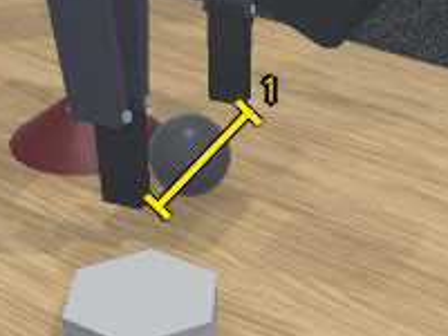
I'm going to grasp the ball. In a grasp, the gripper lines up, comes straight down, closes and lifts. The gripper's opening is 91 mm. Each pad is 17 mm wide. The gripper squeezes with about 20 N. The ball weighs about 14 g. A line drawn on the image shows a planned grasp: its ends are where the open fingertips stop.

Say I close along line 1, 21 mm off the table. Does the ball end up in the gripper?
Yes
